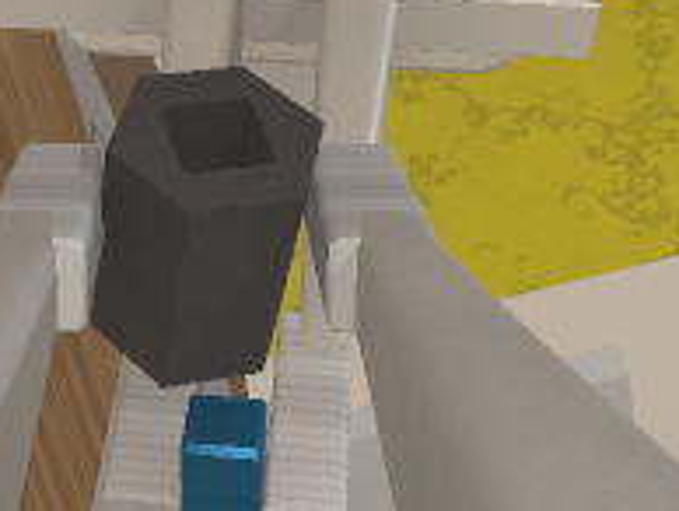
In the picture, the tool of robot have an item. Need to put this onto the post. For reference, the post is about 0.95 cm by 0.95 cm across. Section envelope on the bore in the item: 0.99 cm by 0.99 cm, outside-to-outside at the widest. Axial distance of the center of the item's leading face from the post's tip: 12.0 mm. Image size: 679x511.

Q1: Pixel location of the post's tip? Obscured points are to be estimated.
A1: (225,420)

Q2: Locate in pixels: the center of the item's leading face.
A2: (188,312)

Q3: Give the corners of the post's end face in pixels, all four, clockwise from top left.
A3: (195,393), (261,399), (256,449), (187,443)

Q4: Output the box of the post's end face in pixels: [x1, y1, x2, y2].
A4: [187, 393, 261, 449]

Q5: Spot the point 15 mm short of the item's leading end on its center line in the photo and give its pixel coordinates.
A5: (203,223)

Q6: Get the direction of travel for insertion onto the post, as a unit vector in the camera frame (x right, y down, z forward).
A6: [0.01, 0.81, 0.58]

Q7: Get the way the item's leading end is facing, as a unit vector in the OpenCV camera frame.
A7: [-0.10, 0.72, 0.69]

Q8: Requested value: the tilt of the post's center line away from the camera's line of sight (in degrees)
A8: 44°

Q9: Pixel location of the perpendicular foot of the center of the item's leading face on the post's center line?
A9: (225,345)

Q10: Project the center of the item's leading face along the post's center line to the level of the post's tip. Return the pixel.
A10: (189,386)

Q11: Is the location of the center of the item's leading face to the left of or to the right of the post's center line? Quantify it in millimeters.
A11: left, 4.2 mm

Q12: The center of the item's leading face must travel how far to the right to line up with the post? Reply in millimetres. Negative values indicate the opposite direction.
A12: 4.2

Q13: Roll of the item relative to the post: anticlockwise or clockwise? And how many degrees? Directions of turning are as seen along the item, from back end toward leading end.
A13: anticlockwise, 23°

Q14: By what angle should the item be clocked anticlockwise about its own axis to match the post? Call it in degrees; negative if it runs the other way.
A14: -23

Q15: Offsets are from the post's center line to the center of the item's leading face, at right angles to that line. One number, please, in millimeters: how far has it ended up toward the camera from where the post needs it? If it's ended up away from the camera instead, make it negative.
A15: -5.5 mm

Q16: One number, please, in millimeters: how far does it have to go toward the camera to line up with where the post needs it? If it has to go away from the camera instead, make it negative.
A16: +5.5 mm

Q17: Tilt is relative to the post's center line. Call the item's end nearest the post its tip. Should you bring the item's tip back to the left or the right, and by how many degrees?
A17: The right, 7°

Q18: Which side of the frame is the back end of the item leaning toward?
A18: Right

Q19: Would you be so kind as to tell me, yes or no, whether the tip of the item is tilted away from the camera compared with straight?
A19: Yes

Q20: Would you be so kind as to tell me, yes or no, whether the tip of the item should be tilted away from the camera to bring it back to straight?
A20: No
